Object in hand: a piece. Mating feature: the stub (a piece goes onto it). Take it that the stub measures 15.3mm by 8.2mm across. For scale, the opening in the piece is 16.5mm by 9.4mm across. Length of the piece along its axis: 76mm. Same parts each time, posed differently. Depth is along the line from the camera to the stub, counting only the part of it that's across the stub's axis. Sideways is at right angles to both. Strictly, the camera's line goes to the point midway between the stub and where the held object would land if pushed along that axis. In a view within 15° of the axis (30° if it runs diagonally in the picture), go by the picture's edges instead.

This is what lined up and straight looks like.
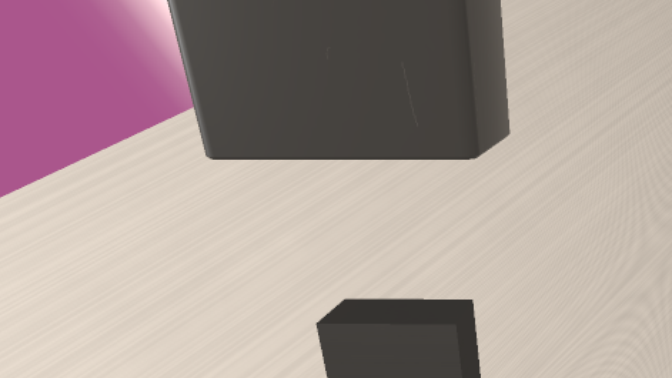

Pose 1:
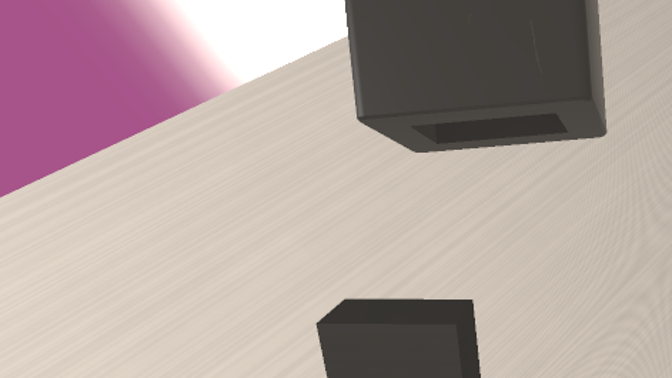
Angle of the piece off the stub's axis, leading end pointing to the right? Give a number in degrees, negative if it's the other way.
-1

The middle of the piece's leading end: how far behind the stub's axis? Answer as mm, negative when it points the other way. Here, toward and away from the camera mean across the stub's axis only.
9.0

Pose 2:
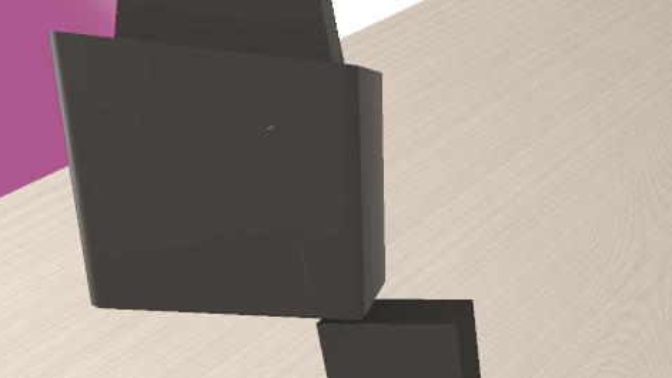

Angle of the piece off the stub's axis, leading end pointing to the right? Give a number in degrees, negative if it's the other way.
-8

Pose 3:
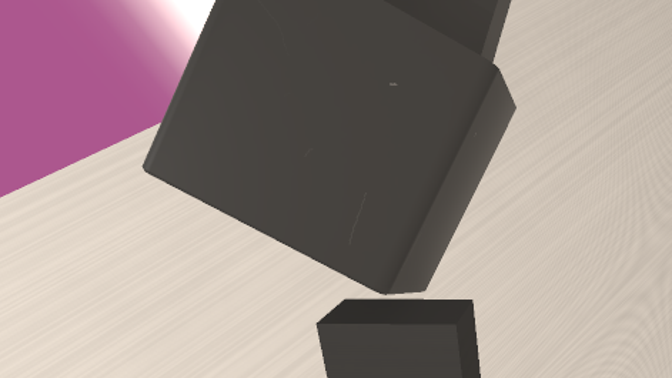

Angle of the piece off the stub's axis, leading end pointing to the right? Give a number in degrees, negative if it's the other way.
-33

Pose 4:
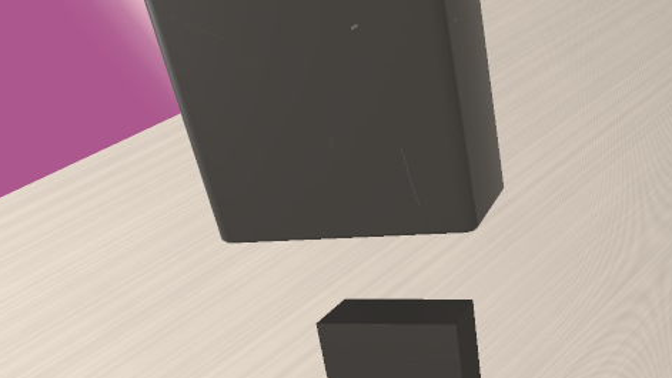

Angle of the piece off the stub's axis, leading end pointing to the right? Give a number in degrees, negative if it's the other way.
3

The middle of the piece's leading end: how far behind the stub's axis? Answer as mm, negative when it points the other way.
1.5

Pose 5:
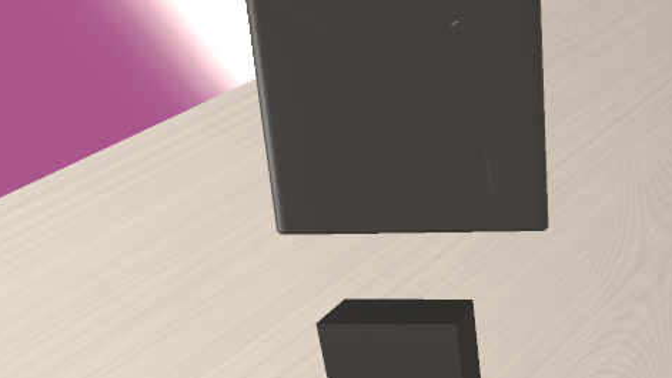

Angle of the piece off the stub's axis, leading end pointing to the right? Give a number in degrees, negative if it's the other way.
-3

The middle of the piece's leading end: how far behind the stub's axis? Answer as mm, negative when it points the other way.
-1.6

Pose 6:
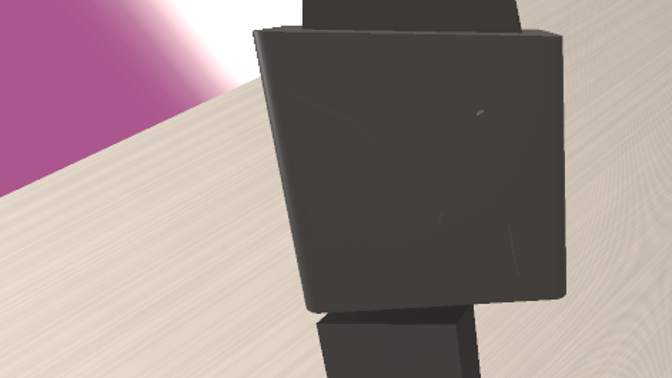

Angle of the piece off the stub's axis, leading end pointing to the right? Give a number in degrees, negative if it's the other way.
-1

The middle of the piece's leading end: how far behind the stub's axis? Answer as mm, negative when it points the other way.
-2.0

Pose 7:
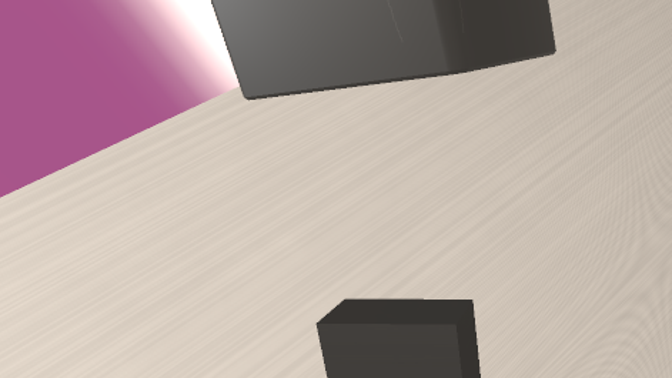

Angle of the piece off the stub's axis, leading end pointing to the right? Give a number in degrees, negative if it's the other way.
7

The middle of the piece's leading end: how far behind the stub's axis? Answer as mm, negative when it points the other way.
-1.3
